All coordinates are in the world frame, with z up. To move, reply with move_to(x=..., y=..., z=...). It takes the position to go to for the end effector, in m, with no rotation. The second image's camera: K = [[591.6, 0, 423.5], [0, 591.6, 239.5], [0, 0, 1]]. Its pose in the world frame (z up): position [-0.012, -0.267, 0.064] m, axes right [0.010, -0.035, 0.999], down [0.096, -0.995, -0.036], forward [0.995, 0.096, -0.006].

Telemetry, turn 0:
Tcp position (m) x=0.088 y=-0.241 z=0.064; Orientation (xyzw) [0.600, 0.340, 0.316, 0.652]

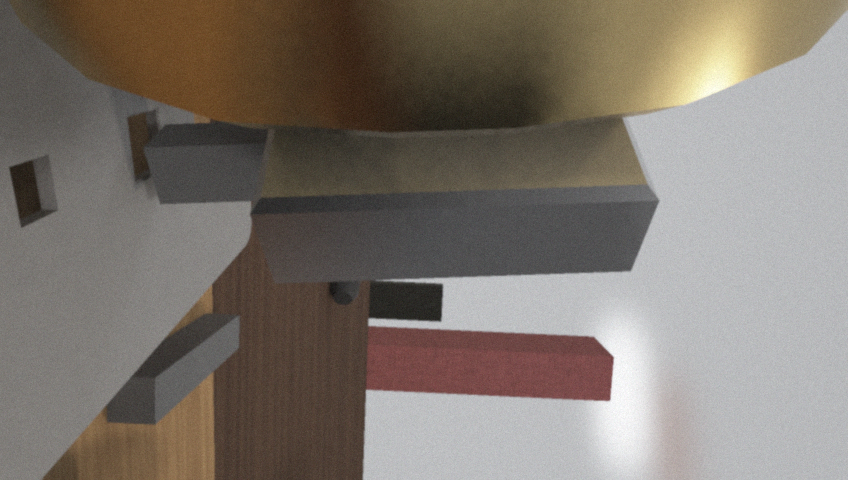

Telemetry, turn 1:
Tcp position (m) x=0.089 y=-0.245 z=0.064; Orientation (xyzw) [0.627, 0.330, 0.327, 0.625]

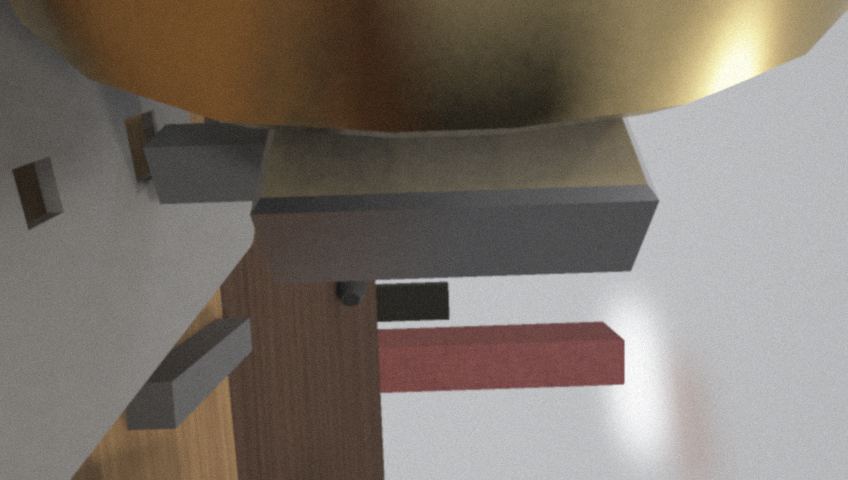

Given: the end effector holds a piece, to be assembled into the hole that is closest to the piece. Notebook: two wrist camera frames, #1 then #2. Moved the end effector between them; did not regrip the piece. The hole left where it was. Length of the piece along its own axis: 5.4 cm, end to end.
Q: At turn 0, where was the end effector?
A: x=0.088 y=-0.241 z=0.064
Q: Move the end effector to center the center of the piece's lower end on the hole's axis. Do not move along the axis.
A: move_to(x=0.089, y=-0.242, z=0.064)
